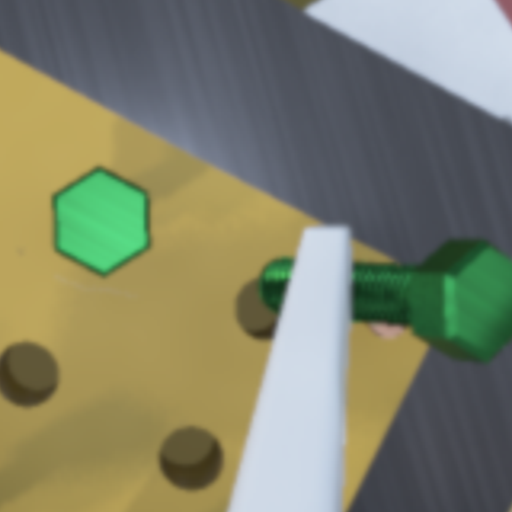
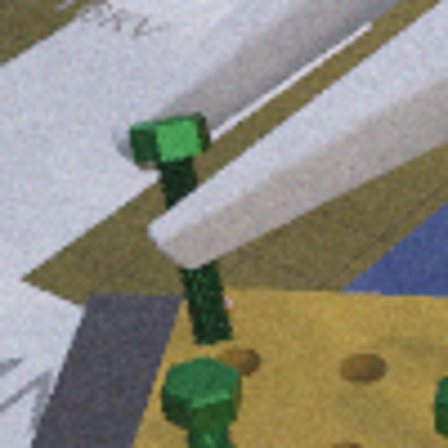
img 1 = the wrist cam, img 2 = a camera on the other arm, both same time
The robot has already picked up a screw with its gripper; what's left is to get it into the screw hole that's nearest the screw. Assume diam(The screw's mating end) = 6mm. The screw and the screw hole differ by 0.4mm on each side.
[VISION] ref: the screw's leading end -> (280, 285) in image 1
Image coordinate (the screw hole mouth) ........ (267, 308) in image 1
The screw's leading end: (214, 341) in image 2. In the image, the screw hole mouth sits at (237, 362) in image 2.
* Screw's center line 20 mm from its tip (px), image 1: (407, 295)
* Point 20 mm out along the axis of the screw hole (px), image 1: (288, 318)
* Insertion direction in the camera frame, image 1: [-0.23, 0.11, 0.97]
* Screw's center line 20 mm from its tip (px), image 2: (183, 199)
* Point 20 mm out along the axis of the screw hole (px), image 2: (221, 246)
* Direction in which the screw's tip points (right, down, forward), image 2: [0.16, 0.95, 0.25]
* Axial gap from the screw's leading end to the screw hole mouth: 3.9 mm
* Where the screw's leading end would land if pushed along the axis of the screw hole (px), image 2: (218, 363)
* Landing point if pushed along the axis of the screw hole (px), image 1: (276, 284)
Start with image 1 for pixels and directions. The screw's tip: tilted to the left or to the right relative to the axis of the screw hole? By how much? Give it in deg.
29.3° left
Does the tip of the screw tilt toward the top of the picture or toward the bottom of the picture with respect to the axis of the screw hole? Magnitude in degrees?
1.2° up
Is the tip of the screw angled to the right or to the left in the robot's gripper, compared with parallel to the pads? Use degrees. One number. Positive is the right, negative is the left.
-41.3
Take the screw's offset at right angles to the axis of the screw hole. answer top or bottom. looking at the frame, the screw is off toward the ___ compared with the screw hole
top
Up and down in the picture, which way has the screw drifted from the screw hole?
Up
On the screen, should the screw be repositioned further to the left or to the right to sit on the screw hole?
It should be repositioned further to the left.
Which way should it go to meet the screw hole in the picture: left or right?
Left
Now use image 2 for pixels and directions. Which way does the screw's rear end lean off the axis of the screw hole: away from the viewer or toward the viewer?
Away
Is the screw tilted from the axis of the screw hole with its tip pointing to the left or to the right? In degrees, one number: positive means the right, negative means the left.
4.1
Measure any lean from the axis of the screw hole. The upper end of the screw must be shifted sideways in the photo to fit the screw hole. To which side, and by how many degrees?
Right, 4.1°
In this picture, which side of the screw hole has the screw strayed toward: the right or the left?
It has strayed toward the left.
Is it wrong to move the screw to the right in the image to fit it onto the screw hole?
No
